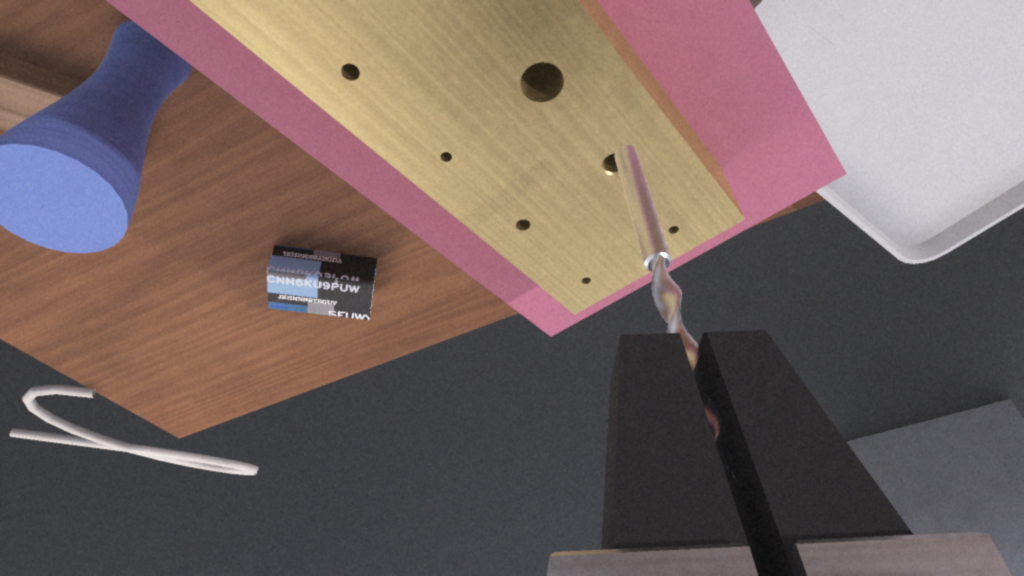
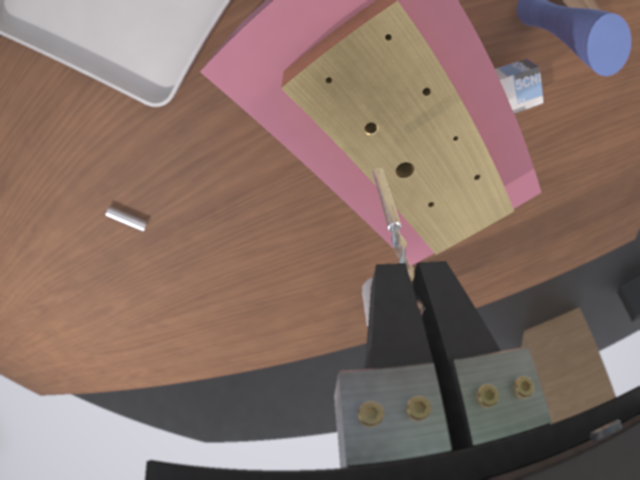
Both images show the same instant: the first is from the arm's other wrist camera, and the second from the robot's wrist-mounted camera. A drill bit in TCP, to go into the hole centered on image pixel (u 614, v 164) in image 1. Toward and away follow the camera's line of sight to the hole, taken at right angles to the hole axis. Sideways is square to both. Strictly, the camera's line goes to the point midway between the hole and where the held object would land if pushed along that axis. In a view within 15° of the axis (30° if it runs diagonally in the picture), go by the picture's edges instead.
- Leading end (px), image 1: (625, 153)
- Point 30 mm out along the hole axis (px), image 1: (646, 279)
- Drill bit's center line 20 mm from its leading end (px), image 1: (649, 235)
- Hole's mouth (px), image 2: (371, 128)
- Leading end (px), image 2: (377, 171)
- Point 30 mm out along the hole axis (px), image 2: (390, 183)
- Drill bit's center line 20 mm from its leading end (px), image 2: (390, 213)
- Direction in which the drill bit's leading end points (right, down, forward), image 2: [-0.05, -0.73, 0.68]
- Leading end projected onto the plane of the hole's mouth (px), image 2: (372, 153)
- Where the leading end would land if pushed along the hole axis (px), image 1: (614, 117)
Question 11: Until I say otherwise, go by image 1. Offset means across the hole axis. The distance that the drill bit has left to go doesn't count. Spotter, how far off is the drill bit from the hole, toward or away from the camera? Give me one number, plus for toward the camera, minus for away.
+9.8 mm
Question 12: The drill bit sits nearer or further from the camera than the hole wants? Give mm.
Nearer, 9.8 mm.
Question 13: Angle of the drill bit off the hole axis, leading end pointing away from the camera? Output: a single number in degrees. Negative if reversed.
0
